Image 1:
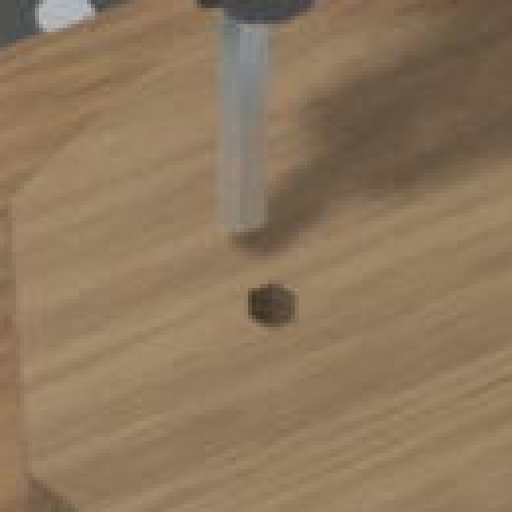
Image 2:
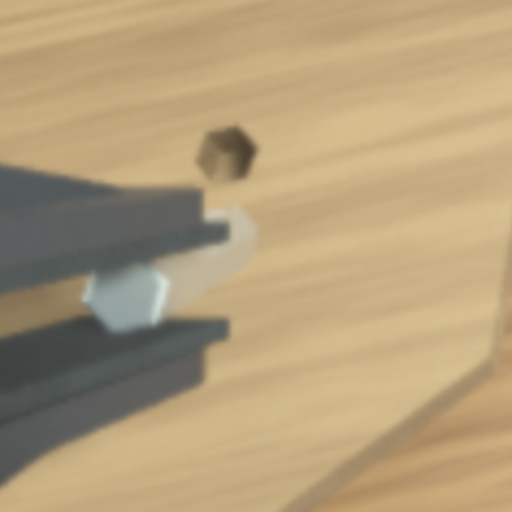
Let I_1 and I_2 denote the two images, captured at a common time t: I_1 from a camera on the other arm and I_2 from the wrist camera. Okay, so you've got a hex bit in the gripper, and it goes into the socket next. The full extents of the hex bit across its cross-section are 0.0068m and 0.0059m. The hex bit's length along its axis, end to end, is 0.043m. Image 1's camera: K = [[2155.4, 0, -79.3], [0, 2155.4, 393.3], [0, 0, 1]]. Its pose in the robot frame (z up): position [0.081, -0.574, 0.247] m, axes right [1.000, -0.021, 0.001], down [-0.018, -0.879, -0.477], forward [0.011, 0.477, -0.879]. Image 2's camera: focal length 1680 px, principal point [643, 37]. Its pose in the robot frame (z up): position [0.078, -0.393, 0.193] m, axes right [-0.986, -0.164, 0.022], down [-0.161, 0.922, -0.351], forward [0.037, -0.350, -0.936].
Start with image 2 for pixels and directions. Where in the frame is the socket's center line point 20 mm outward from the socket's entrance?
[183, 95]
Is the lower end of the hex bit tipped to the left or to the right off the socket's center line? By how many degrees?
2° left
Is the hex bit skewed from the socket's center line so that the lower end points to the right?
no
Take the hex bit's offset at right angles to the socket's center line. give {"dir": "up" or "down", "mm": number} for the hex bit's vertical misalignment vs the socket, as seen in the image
{"dir": "down", "mm": 10}
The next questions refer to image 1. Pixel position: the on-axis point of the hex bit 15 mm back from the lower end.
[241, 121]
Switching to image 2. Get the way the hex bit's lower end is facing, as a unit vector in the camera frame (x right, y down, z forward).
[-0.06, 0.02, 1.00]
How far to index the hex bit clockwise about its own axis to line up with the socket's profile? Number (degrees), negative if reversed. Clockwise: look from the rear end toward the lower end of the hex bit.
-1
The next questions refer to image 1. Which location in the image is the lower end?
[241, 219]
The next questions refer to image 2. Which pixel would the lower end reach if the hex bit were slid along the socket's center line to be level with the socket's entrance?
[237, 248]
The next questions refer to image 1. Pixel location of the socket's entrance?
[273, 305]
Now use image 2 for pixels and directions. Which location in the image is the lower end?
[228, 237]
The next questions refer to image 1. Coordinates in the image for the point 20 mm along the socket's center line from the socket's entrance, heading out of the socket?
[298, 217]
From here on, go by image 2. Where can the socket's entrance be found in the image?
[226, 154]
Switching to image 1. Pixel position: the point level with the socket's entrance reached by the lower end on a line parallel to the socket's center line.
[236, 240]
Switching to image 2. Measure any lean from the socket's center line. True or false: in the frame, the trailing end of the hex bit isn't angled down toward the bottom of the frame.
False
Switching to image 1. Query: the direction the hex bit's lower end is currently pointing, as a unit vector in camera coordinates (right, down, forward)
[0.10, 0.73, 0.67]
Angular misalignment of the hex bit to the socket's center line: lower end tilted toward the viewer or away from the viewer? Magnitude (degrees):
17° toward
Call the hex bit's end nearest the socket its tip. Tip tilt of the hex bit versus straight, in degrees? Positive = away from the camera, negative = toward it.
-17°
